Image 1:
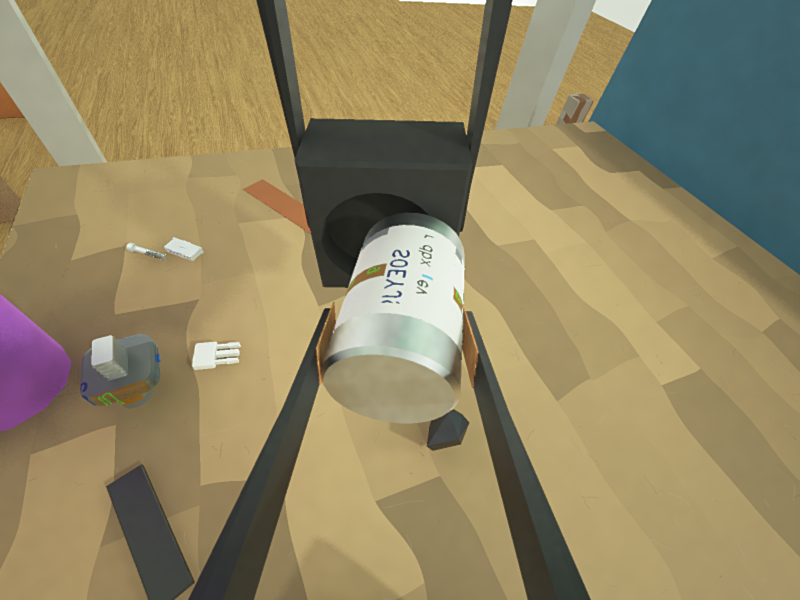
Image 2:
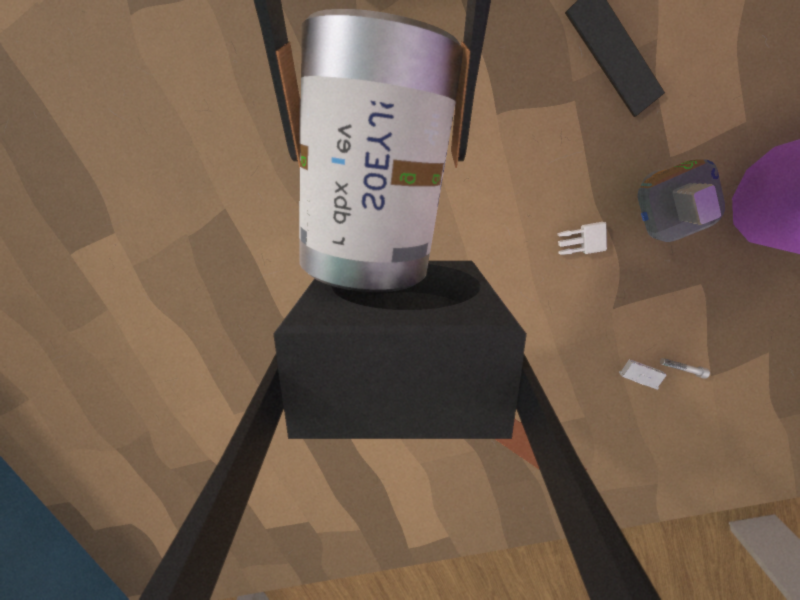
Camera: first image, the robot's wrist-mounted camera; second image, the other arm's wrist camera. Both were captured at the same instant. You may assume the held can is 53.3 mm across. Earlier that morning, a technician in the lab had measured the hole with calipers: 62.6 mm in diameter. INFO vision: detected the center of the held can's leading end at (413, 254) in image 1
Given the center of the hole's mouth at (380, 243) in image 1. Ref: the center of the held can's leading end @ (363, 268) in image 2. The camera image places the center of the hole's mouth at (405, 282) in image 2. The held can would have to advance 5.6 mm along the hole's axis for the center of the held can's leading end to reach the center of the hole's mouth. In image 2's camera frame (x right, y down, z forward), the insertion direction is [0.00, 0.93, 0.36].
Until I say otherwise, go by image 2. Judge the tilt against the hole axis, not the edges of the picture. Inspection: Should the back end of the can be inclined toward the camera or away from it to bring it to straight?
The back end should be inclined 4° away from the camera.
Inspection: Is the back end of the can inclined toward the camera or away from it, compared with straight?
The back end is inclined 4° toward the camera.
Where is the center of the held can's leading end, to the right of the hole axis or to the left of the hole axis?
left
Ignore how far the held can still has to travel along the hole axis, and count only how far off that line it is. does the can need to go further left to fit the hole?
no
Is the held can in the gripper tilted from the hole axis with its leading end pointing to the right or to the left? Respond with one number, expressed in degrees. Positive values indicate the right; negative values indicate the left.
-7
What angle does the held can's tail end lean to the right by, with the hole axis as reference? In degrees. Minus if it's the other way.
7
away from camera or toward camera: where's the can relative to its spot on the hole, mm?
away from camera, 3 mm
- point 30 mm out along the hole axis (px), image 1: (377, 285)
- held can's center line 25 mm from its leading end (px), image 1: (407, 286)
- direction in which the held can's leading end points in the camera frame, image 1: [0.14, -0.72, 0.68]
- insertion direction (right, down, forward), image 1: [0.01, -0.77, 0.64]
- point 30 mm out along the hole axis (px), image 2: (406, 210)
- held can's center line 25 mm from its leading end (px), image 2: (369, 209)
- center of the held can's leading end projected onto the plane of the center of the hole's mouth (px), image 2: (364, 280)
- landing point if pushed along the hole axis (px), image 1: (413, 247)
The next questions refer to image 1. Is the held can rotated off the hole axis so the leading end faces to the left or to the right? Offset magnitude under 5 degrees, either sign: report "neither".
right
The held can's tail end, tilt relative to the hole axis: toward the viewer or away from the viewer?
toward
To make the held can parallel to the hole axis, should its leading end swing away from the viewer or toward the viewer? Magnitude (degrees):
4 degrees toward
